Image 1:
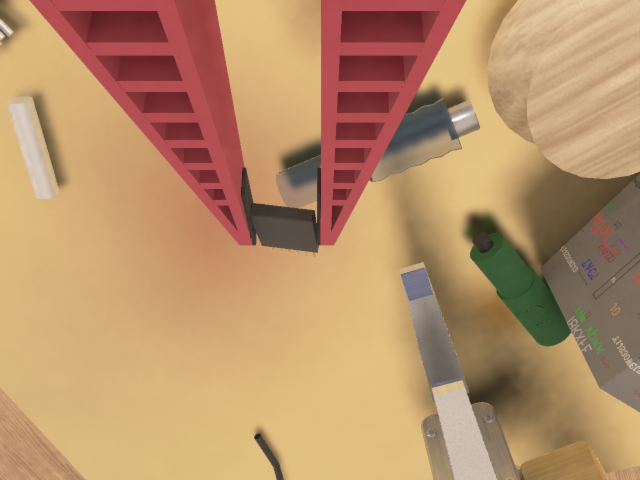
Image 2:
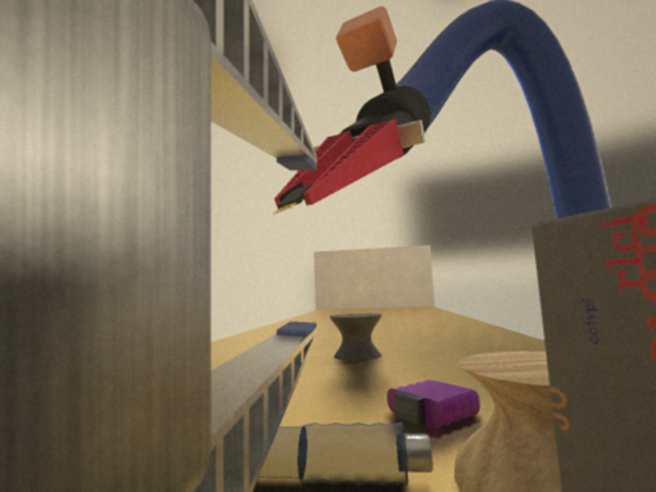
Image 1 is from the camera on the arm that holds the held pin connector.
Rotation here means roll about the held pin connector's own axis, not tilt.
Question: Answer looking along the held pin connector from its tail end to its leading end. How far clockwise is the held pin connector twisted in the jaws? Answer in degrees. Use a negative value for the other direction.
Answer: 9
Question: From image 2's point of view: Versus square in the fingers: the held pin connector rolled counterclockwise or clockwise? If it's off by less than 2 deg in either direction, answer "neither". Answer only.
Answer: counterclockwise
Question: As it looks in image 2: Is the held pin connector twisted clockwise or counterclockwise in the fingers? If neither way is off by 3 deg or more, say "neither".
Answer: counterclockwise
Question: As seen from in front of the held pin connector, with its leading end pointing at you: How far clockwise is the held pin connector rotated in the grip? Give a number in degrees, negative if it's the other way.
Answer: -9
